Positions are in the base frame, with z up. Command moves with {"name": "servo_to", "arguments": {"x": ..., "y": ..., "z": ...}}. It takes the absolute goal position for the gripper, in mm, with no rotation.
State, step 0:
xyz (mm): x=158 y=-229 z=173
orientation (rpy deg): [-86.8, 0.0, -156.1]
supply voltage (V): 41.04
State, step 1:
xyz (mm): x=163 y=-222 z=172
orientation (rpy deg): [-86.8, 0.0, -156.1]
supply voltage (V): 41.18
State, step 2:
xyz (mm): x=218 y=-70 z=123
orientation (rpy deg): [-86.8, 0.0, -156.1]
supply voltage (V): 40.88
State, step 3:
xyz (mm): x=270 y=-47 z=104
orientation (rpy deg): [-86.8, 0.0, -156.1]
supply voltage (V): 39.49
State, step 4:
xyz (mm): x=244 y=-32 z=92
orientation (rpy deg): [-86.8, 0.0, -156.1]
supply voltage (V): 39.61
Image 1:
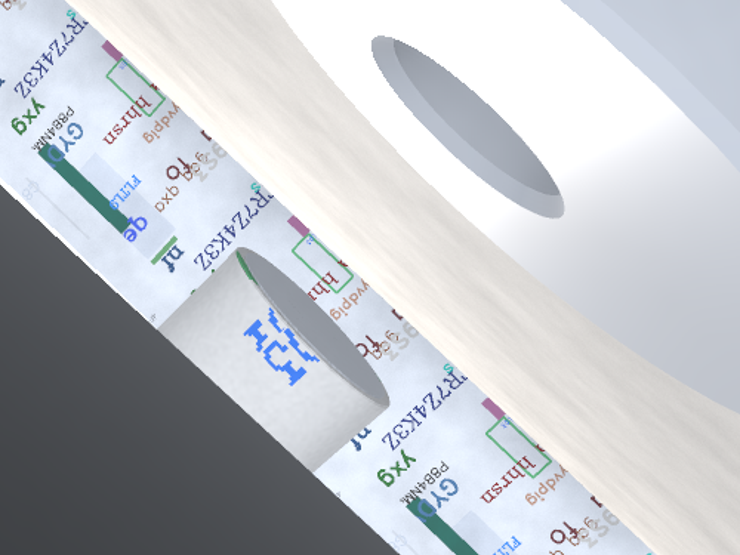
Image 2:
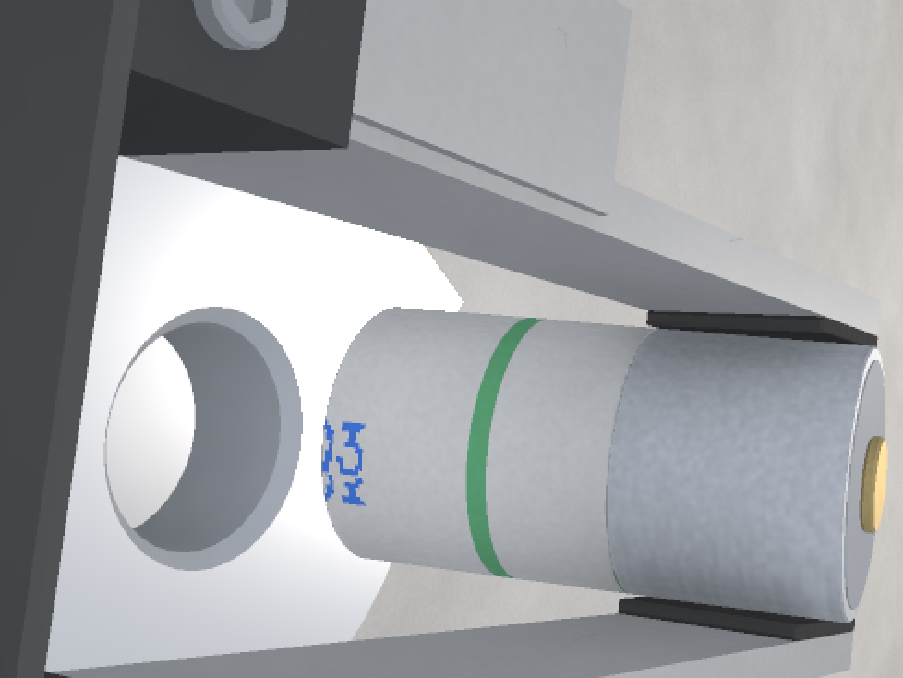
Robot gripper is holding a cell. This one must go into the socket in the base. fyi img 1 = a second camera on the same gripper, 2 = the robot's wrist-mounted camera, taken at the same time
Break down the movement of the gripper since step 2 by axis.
x=26 y=38 z=-31

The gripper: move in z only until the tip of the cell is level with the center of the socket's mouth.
{"name": "servo_to", "arguments": {"x": 244, "y": -32, "z": 64}}

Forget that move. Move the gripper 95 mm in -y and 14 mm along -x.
{"name": "servo_to", "arguments": {"x": 230, "y": -127, "z": 92}}
